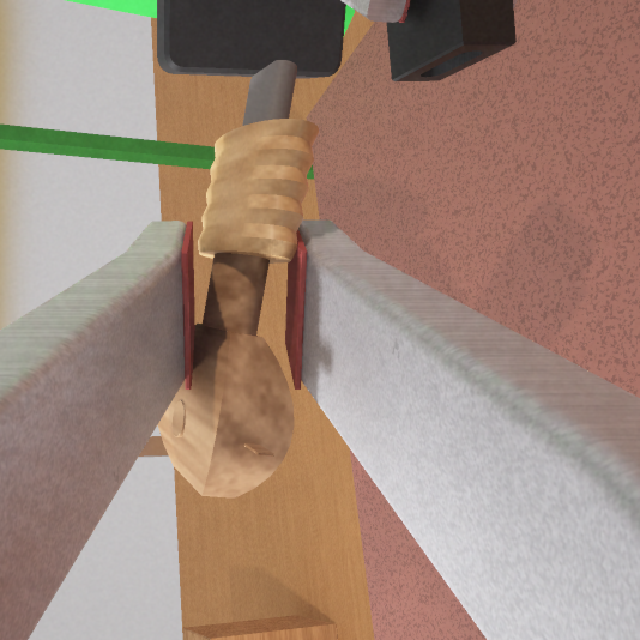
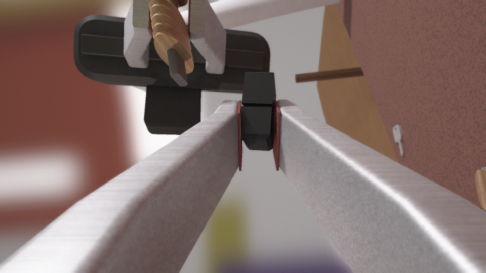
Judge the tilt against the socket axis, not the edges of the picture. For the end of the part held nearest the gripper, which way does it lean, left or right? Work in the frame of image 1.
left

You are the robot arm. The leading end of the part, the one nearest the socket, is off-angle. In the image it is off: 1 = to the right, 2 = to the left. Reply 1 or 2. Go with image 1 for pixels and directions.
1

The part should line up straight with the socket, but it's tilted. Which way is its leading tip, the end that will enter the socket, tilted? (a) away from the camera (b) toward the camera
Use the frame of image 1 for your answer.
a

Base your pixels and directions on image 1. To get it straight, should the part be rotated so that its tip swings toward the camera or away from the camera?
Toward the camera

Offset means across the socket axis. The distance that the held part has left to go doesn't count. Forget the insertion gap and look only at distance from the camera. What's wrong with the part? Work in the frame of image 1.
Too close to the camera.

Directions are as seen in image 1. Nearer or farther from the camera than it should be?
nearer

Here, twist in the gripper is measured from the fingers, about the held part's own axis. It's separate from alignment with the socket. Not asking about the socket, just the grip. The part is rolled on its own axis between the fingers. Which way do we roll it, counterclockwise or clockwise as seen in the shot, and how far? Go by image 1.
Counterclockwise, 20°

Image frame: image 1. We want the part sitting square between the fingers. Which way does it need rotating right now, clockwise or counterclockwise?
It needs rotating counterclockwise, by 20°.

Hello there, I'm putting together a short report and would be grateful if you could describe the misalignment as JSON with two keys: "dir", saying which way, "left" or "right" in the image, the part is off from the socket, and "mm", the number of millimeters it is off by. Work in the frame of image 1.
{"dir": "left", "mm": 27.8}

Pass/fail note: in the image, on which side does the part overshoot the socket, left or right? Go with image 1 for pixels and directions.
Left

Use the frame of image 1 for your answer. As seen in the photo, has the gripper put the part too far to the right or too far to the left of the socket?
It has put it too far to the left.
